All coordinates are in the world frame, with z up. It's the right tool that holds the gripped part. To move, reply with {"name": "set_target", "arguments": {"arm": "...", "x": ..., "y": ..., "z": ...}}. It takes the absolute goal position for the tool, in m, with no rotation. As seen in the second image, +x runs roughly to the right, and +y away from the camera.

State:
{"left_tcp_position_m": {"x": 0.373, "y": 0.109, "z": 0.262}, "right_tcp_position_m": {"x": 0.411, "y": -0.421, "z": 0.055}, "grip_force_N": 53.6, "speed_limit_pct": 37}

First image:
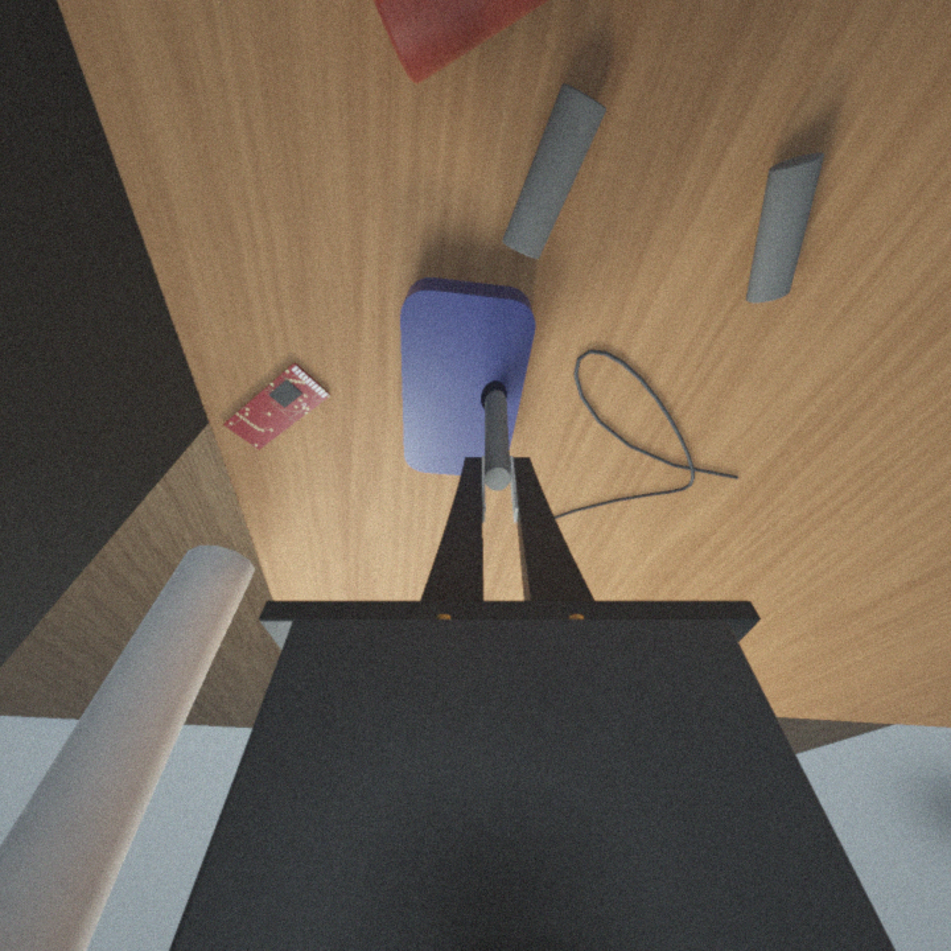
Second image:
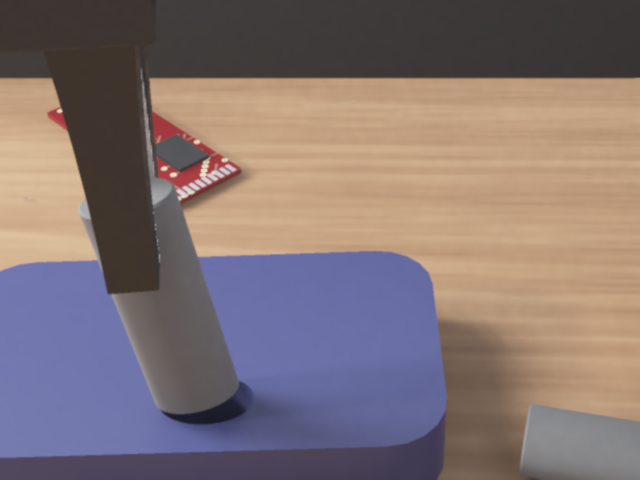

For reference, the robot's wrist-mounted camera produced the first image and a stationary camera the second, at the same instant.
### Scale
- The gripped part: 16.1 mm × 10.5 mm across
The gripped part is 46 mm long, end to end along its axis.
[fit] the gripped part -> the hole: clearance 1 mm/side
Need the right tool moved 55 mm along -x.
{"name": "set_target", "arguments": {"arm": "right", "x": 0.356, "y": -0.421, "z": 0.055}}
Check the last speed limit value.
37%
